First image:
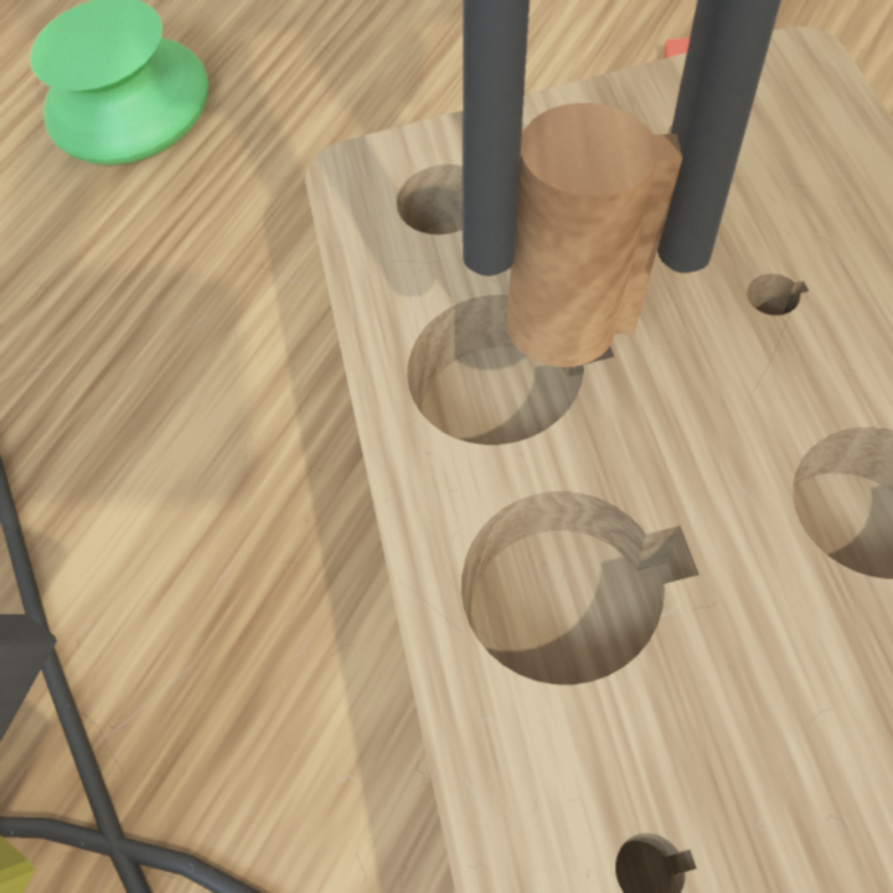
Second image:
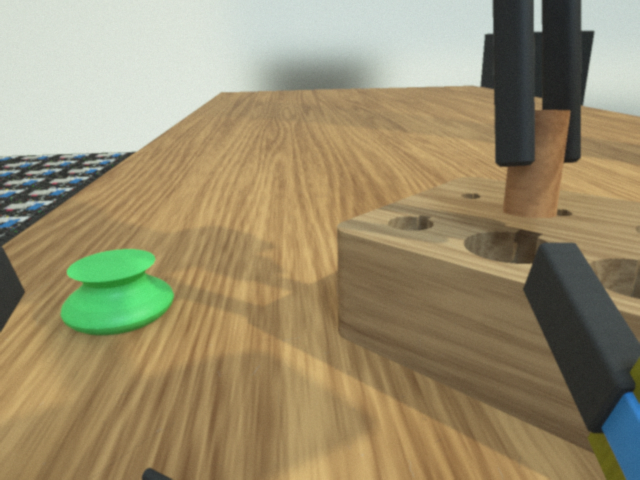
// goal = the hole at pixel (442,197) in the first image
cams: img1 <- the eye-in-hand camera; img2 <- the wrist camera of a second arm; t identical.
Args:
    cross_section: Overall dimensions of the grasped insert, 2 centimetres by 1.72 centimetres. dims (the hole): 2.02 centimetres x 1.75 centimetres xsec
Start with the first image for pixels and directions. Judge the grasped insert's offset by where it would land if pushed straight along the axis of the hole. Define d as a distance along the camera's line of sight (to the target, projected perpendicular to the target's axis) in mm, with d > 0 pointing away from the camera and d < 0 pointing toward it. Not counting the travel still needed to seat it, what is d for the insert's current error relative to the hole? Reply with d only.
-38
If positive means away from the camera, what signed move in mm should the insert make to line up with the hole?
+38 mm
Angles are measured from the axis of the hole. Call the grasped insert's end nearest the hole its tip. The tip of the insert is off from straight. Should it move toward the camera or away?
away
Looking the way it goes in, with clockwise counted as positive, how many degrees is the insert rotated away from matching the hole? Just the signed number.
+12
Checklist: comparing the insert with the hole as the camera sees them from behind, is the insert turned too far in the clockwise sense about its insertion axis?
Yes
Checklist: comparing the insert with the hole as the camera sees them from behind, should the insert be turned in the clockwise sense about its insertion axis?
No
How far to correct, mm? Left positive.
18 mm
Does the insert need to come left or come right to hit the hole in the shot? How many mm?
Left, 18 mm
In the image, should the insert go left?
Yes
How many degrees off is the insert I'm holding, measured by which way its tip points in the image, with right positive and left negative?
-6°
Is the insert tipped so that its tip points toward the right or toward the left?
Its tip points toward the left.
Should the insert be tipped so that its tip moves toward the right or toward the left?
Its tip should move toward the right.
